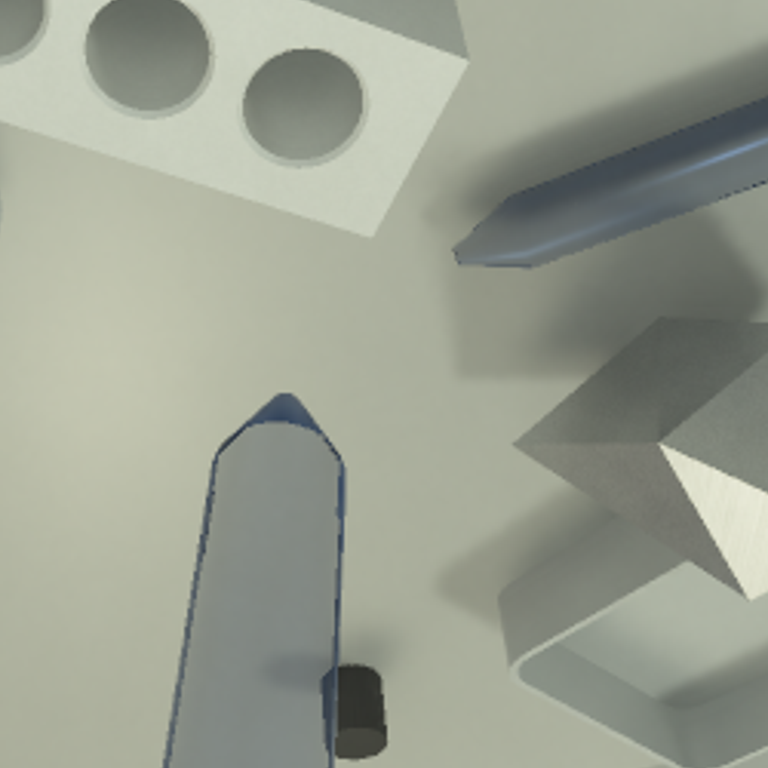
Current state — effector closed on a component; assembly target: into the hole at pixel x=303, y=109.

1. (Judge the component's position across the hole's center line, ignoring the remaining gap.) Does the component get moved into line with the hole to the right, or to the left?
right
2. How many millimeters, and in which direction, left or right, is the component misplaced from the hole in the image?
5.0 mm, left
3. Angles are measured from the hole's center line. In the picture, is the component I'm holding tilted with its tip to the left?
No
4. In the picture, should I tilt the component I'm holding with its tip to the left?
Yes
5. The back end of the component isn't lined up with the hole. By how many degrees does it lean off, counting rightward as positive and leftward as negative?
-5°
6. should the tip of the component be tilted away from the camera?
no
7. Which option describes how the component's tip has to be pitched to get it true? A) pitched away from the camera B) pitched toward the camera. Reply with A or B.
B
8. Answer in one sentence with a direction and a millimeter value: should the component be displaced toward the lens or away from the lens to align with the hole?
It should be displaced 14.7 mm toward the lens.
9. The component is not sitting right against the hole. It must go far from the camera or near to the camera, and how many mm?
Near to the camera, by 14.7 mm.
